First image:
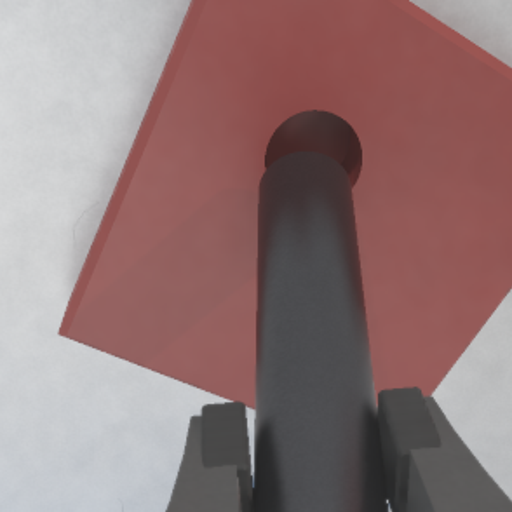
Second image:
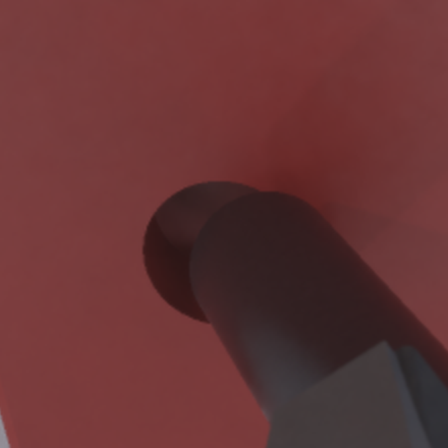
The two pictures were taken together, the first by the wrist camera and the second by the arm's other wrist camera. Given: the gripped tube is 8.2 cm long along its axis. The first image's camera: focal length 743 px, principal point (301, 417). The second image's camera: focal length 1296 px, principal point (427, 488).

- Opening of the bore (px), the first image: (313, 161)
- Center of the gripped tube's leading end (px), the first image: (305, 193)
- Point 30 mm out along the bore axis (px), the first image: (334, 217)
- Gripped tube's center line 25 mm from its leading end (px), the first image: (309, 277)
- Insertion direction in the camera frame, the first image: [-0.10, -0.59, 0.80]
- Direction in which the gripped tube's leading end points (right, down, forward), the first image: [-0.03, -0.78, 0.62]
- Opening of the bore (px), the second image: (223, 255)
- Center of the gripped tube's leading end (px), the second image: (264, 265)
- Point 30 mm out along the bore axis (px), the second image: (215, 382)
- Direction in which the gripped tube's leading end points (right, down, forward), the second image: [-0.36, -0.48, 0.80]
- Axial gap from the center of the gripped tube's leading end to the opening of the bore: 4.5 mm
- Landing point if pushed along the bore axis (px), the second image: (265, 249)
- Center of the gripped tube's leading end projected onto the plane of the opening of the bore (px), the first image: (302, 185)
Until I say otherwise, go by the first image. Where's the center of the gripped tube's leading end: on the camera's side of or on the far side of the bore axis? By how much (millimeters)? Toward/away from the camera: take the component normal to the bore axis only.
3.8 mm to the far side
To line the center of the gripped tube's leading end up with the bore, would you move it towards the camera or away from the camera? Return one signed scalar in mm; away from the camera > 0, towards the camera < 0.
-3.8
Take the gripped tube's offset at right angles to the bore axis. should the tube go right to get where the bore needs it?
yes
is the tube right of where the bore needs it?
no
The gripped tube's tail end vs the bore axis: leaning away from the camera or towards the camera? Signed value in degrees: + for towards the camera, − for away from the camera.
-14
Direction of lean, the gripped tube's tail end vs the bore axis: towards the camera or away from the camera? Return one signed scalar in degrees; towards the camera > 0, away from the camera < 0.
-14
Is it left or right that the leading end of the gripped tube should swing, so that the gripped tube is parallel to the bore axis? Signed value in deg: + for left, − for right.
+9
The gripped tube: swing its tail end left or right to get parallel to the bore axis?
Right
